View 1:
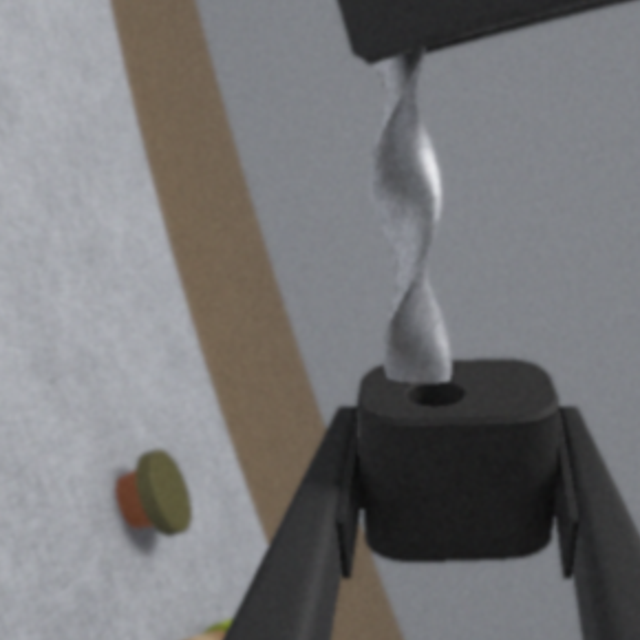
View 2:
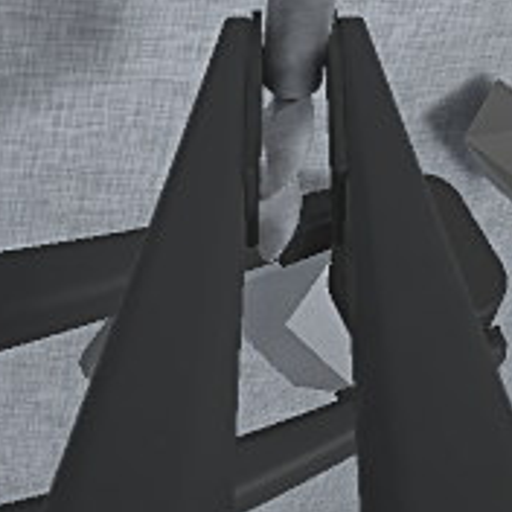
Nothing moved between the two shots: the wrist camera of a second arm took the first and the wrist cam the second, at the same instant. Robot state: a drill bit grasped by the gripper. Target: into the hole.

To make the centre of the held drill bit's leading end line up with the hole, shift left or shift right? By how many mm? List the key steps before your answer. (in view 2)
Leading end at [268, 240], hole at [399, 239]
Gap along the axis ≈ 11.8 mm
Pushed straight in, it lands at [267, 274]
Its miss has a component of 125.7 px left
Scale that way ≈ 6.45 px/mm
Offset = 125.7 / 6.45 = 19.5 mm
Answer: Right, 19.5 mm

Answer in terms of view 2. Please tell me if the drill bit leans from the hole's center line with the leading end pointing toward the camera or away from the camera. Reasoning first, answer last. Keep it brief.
Leading end at [268, 240]
50 mm back along its center line: [300, 9]
If it were straight, that would be at [273, 32]
The difference has a component of 27.5 px away from the camera
At about 6.96 px/mm, that's 27.5 / 6.96 = 4.0 mm
Its tail end leans asin(4.0 / 50) = 5° that way, so its leading end points toward the camera
Answer: Toward

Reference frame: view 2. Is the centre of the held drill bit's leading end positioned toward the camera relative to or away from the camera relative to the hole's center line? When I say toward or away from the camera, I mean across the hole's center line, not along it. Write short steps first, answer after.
View 2: leading end at [268, 240], hole at [399, 239]
View 1: leading end at [418, 377], hole at [435, 393]
Let g be the gap along the axis, d the offset away from view 2's camera, and s the offset to the right in view 2
s ≈ -19.5 mm
In view 2 it looks -4.3 mm out along the axis: 0.47 g + 0.88 d + 0.1 s = -4.3
In view 1 it looks 1.8 mm out along the axis: 0.91 g + 0.21 d + 0.36 s = 1.8
Solving: g = 11.8 mm, d = -9.0 mm
Answer: Toward

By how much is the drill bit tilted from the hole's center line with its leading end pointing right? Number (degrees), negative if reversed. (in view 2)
-3

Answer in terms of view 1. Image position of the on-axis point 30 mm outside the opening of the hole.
[432, 182]

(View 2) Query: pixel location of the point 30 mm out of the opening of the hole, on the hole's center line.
[422, 140]

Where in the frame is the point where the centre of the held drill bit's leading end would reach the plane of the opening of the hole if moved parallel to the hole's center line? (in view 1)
[420, 468]
